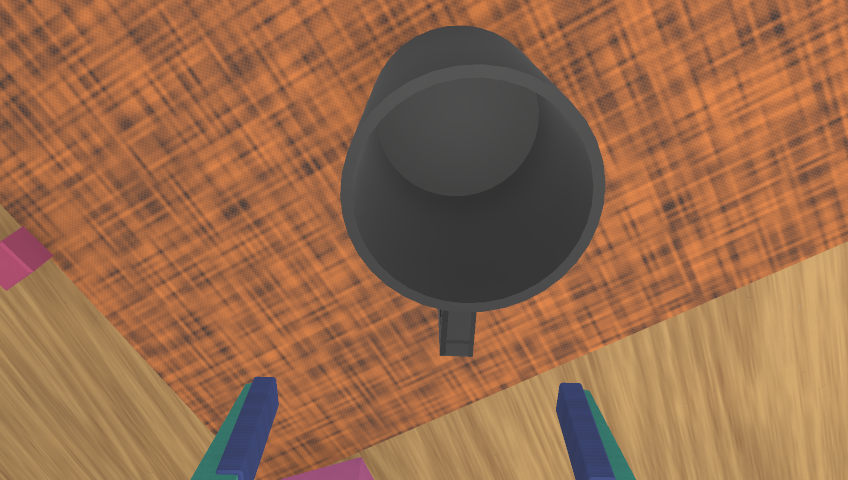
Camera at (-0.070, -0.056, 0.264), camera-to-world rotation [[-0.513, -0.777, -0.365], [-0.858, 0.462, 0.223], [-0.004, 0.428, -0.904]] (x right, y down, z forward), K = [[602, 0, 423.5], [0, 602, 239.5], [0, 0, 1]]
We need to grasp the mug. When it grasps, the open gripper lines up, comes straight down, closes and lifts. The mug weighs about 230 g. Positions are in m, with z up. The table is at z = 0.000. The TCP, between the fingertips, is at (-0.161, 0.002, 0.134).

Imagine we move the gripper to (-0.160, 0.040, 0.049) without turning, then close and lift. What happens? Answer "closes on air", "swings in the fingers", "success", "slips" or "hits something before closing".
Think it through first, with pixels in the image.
Open fingertips: (245, 292) and (429, 296)
Their height above the table: 0.049 m
Way in: a finger hits the mug at (445, 349).
Answer: hits something before closing

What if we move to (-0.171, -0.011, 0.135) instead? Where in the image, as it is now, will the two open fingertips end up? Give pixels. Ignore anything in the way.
(337, 399) and (616, 405)

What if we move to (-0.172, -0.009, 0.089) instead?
(351, 314) and (573, 319)

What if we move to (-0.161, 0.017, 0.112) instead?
(254, 365) and (499, 370)

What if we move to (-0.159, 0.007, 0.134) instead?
(257, 392) and (536, 397)
